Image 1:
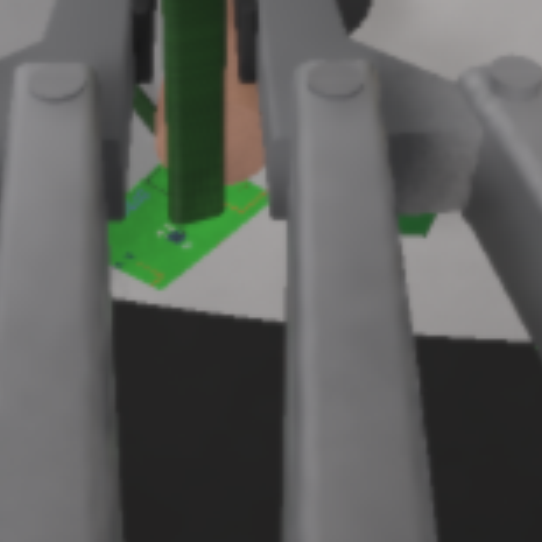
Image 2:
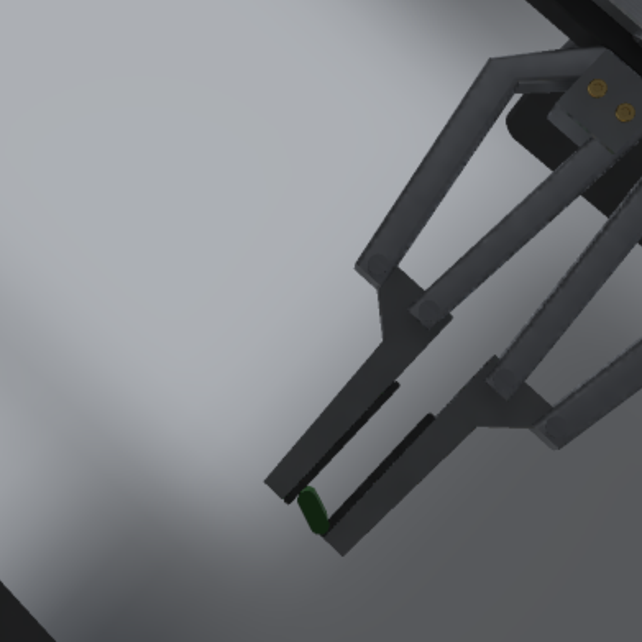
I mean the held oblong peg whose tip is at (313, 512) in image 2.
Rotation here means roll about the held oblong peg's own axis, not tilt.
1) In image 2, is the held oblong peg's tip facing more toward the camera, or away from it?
toward
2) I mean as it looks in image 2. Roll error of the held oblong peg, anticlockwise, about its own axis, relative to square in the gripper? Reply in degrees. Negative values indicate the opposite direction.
-20
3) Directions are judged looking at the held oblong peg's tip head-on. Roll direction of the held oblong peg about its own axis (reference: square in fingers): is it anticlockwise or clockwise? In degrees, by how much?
20 deg clockwise
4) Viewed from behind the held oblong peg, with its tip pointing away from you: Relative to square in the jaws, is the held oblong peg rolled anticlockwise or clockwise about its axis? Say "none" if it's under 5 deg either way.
anticlockwise
